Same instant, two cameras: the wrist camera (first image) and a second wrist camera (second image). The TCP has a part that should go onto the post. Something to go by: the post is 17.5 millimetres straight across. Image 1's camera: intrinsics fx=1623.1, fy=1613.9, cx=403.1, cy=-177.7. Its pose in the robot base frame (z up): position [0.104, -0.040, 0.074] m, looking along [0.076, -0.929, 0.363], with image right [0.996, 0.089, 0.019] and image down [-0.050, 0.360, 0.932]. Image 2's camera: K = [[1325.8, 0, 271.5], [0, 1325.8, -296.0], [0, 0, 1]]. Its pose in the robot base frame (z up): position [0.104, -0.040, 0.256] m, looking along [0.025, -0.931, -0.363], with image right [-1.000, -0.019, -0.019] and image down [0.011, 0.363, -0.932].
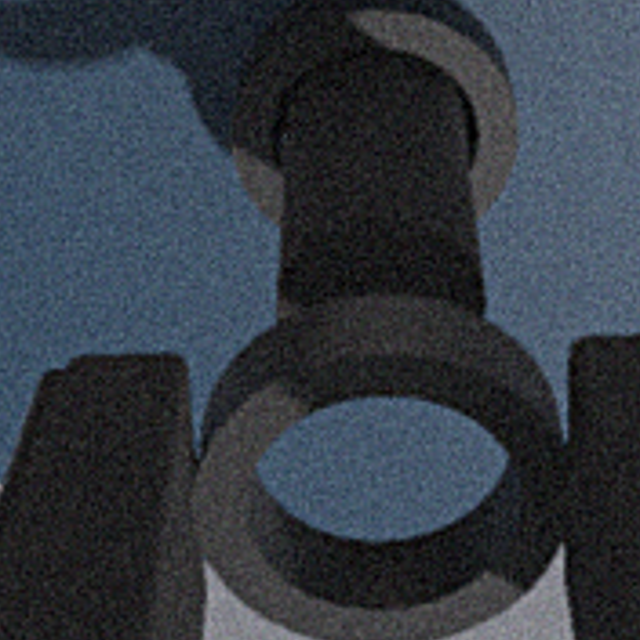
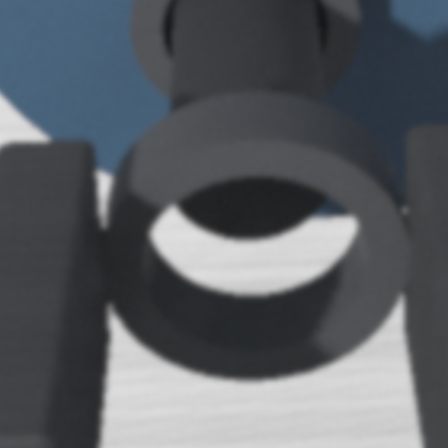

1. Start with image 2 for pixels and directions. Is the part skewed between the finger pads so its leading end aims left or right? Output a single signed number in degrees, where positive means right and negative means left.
0
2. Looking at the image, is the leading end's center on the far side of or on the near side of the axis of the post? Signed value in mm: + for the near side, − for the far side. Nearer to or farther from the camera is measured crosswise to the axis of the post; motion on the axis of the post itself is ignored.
5
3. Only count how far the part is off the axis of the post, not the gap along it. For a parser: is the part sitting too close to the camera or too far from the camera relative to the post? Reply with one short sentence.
It is too close to the camera.
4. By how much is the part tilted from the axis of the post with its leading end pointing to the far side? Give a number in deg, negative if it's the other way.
0
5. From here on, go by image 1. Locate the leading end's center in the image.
[381, 439]
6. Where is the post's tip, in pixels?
[381, 307]
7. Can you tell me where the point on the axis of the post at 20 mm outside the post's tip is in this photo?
[387, 485]
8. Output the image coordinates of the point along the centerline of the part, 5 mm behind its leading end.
[382, 487]
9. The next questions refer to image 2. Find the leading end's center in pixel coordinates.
[253, 210]
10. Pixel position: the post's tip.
[249, 175]
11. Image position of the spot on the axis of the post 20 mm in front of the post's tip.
[253, 329]
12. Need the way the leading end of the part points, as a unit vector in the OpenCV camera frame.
[-0.03, -0.36, 0.93]
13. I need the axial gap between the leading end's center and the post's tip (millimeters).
10
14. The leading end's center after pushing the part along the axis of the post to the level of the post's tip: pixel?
[251, 139]
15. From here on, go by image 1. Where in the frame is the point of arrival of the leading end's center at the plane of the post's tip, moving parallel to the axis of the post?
[378, 352]
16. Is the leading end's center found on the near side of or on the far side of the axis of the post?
Far side
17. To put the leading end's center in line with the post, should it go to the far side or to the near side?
Near side
